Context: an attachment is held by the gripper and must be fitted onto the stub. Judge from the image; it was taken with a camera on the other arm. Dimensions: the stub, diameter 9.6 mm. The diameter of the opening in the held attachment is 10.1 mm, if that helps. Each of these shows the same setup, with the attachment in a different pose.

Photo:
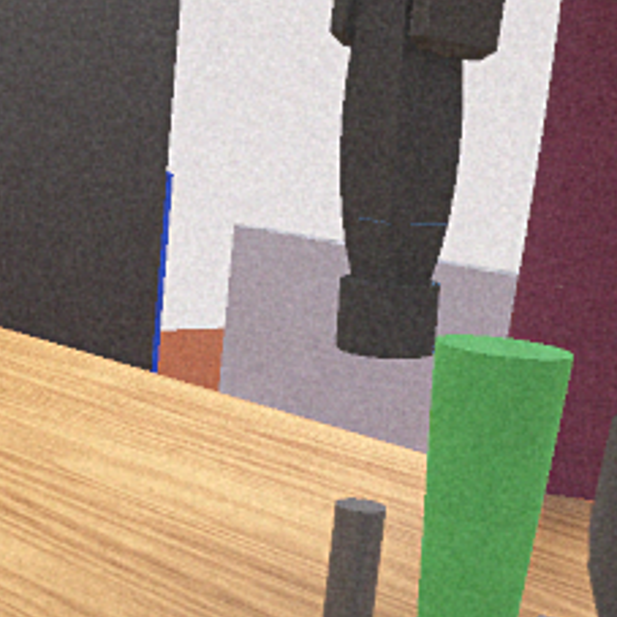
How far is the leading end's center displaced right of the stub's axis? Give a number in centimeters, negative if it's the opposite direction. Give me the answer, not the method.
0.11
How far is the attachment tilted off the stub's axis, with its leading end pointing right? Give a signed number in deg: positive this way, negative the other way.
3
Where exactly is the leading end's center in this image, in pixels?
x=385, y=350
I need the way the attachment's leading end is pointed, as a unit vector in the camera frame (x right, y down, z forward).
[-0.06, 0.96, 0.27]

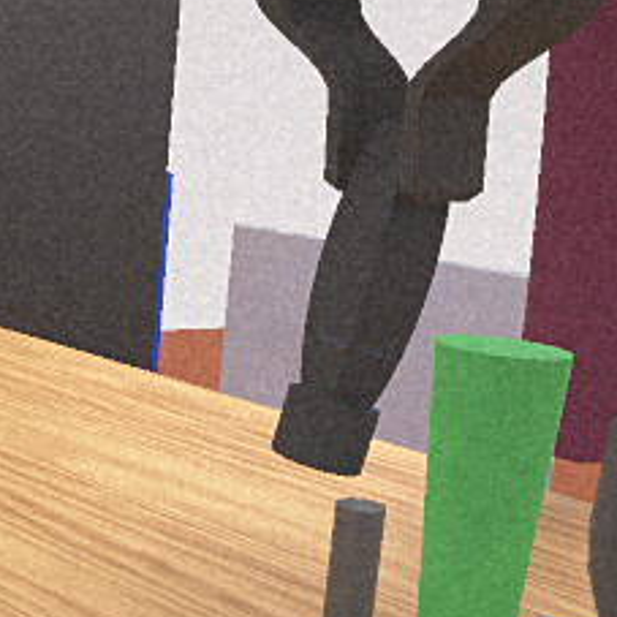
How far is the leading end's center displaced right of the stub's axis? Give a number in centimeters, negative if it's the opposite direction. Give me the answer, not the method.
-0.94
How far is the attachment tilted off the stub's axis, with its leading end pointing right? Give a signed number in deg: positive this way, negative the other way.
-11
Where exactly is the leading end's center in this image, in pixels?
x=315, y=460
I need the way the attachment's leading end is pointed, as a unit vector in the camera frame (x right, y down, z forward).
[-0.29, 0.93, 0.21]

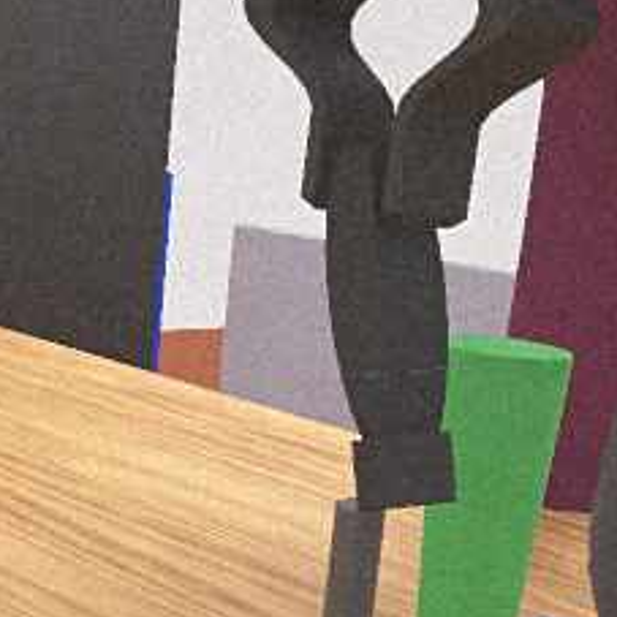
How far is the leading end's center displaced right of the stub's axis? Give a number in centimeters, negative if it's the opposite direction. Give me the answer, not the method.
0.85
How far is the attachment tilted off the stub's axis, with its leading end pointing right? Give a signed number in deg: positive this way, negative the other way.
13
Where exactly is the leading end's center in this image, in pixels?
x=407, y=506
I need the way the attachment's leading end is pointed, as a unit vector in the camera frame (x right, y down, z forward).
[0.10, 0.99, 0.00]
